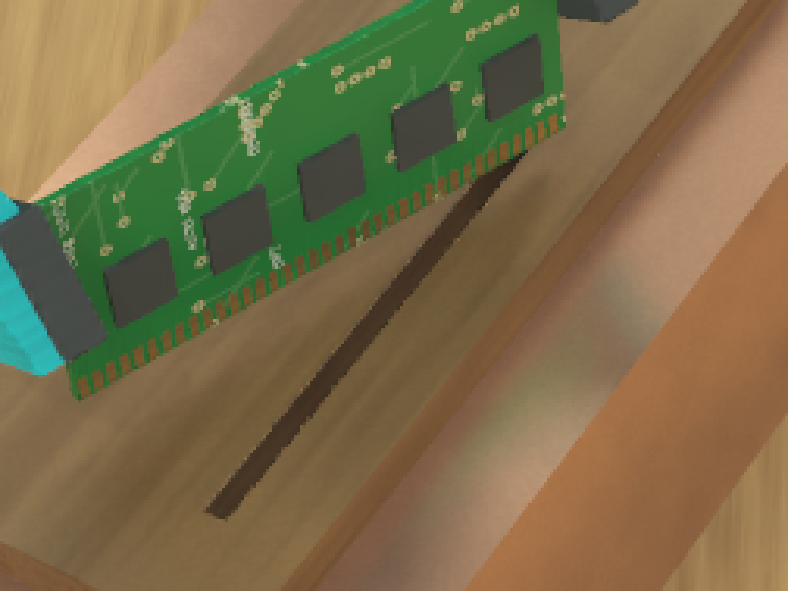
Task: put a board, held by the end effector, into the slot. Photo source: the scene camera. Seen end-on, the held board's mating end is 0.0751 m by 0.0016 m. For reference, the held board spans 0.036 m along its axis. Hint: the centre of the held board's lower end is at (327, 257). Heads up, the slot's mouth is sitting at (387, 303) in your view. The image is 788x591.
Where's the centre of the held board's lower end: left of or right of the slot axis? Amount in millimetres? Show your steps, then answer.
Leading end at (327, 257), slot at (387, 303)
Gap along the axis ≈ 5.0 mm
Pushed straight in, it lands at (332, 281)
Its miss has a component of 51.5 px left
Scale that way ≈ 7.79 px/mm
Offset = 51.5 / 7.79 = 6.6 mm
=> Left, 6.6 mm
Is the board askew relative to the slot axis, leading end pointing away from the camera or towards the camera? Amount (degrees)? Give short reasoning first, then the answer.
If it were straight, the board would be seen about 40° from end-on
It's seen about 42° from end-on
Its back end leans 42 - 40 = 2° away from the camera, so its leading end points towards the camera
=> Towards, 2 degrees
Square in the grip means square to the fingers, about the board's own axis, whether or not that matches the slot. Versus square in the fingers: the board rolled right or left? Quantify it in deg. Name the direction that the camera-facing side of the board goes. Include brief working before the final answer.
Across its leading end, its midline runs from (86, 393) to (553, 130)
Square in the fingers, that would run from (94, 400) to (545, 124)
So it's rolled about 3° left
=> Left, 3 degrees
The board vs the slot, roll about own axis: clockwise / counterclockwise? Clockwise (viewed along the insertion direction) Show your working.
Across its leading end, its midline runs from (86, 393) to (553, 130)
Matched to the slot, that would run from (161, 446) to (480, 84)
So it's rolled about 22° clockwise
=> Clockwise
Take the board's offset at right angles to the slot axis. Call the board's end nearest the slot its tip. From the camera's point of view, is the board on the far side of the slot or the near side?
The far side
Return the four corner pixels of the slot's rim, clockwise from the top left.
(535, 106), (556, 115), (225, 519), (204, 509)
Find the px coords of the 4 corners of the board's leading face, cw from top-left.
(83, 389), (549, 127), (556, 134), (90, 396)
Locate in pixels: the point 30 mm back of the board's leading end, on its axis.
(303, 96)
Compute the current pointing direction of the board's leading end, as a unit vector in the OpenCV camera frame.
[-0.03, 0.68, 0.73]
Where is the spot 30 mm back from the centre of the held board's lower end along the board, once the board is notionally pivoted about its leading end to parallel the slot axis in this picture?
(301, 104)
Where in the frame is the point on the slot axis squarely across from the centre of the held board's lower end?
(384, 279)
